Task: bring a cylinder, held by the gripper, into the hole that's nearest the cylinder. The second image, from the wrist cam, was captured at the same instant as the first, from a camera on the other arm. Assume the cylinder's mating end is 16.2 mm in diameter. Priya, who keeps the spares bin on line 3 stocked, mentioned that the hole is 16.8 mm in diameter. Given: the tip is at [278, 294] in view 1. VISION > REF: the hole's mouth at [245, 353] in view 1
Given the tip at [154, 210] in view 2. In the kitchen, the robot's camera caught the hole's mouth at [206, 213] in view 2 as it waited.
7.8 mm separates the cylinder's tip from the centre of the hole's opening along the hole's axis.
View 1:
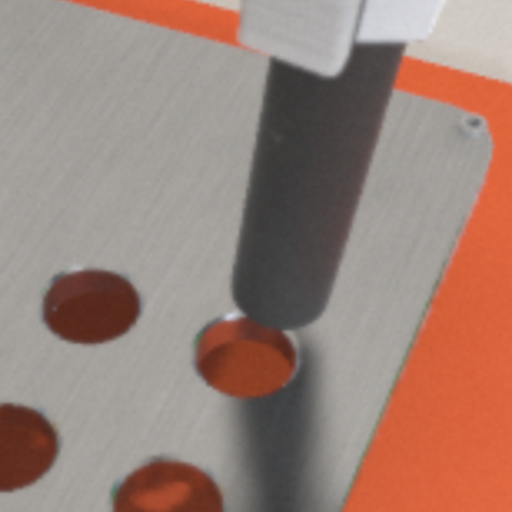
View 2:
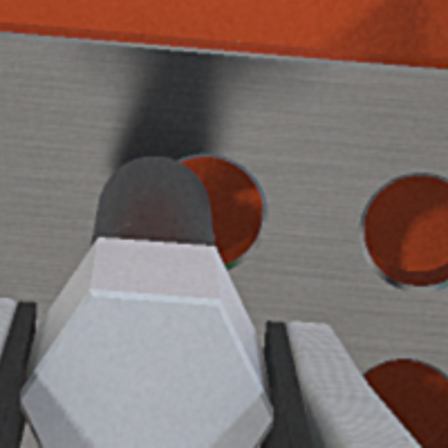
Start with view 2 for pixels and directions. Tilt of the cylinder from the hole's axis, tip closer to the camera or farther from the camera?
Farther
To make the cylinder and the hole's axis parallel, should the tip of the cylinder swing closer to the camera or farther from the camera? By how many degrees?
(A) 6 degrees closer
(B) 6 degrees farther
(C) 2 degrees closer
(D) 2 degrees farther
A
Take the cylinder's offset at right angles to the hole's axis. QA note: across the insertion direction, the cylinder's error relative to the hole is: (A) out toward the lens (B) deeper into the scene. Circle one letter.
A
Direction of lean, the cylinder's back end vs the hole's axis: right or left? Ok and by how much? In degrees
Right, 2 degrees
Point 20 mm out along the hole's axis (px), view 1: [250, 270]
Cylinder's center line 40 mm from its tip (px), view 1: [322, 111]
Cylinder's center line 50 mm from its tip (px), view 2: [150, 312]
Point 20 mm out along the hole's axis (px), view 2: [202, 263]
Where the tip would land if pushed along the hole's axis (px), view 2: [157, 192]
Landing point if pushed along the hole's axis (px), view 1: [276, 326]
